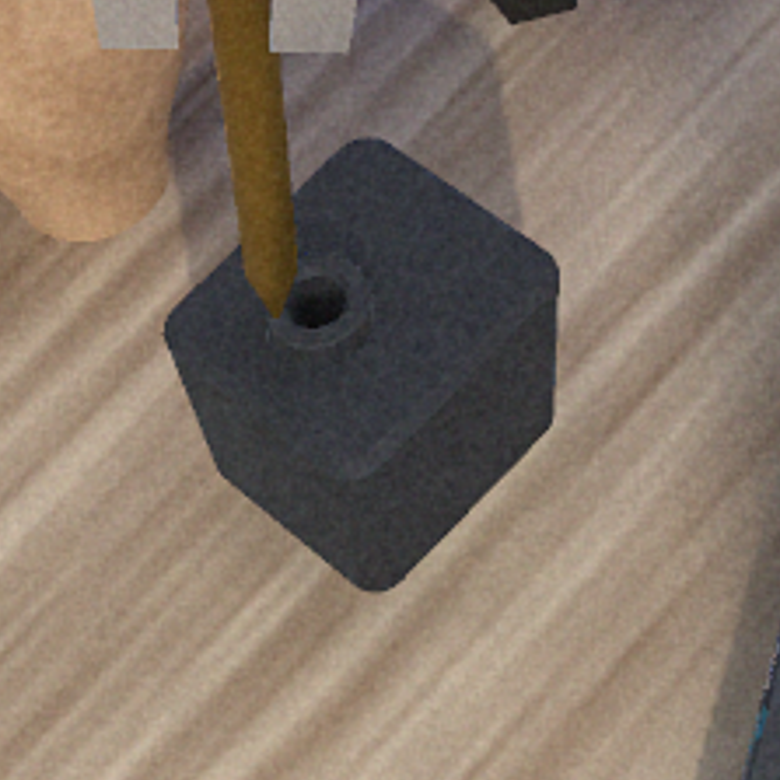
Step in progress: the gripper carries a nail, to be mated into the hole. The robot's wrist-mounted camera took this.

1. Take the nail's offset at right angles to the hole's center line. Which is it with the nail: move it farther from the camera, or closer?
Move it farther from the camera, 2.0 mm.

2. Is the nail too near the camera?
Yes

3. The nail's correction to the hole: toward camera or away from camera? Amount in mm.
Away from camera, 2.0 mm.

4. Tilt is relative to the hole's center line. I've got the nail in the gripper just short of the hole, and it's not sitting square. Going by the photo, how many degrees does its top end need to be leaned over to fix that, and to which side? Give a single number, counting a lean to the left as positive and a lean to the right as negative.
5.3°

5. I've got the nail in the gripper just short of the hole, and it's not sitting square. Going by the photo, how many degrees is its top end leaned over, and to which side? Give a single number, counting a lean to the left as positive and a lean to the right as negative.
-5.3°

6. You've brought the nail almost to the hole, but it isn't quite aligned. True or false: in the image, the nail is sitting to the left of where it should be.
True

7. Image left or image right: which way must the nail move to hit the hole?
Image right

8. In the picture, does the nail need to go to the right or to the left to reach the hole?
It needs to go to the right.
